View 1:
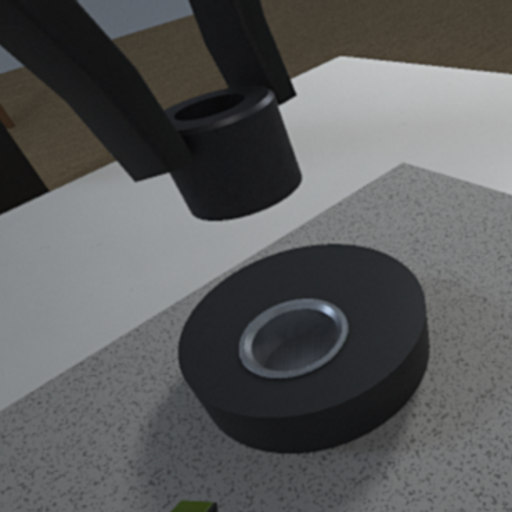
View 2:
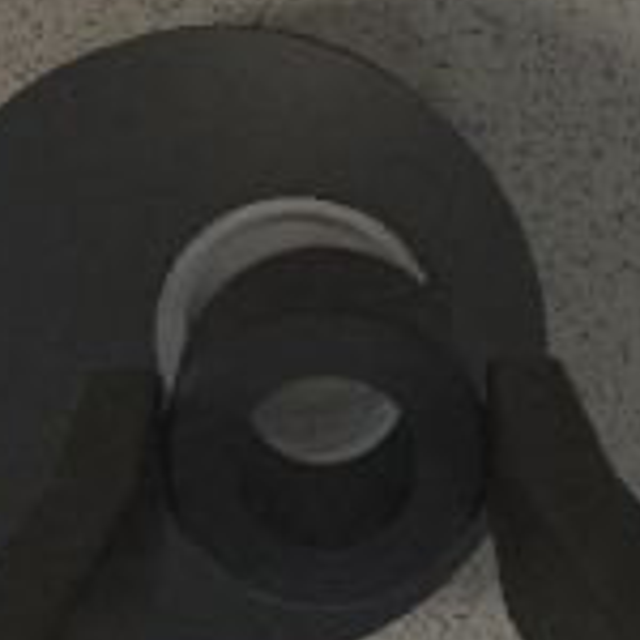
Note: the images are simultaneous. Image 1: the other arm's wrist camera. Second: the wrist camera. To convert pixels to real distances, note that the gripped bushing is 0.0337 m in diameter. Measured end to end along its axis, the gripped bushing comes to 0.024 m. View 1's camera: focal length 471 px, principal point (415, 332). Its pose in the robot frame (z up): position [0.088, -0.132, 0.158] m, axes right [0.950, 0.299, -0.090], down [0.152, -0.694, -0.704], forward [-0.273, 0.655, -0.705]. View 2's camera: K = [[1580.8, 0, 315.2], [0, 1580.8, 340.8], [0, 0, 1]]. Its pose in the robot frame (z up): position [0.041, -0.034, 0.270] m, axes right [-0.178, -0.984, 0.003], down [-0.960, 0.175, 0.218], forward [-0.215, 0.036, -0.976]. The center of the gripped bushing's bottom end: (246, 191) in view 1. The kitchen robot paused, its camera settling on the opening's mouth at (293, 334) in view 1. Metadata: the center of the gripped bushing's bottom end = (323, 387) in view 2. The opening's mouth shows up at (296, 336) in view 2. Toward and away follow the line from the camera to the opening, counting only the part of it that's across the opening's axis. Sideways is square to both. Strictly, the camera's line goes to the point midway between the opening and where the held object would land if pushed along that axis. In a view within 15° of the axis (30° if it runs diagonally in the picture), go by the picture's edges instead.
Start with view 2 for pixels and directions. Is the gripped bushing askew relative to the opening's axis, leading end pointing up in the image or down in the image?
up
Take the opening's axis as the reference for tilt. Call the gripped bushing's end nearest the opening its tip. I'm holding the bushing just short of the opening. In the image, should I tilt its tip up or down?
Down
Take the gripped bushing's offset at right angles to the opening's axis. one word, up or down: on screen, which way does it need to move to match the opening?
down
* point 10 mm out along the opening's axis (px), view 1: (286, 316)
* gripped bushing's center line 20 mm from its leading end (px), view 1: (216, 121)
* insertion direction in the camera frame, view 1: [0.09, 0.70, 0.70]
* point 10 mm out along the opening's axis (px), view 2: (295, 350)
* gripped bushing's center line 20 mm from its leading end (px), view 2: (325, 450)
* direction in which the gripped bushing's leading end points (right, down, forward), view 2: [-0.01, -0.30, 0.95]
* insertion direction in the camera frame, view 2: [0.00, -0.22, 0.98]
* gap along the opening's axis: 67.3 mm
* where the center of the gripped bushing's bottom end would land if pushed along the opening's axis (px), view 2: (320, 281)
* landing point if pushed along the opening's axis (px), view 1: (305, 347)
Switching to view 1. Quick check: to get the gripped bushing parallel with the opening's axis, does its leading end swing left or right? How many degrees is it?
left, 3°
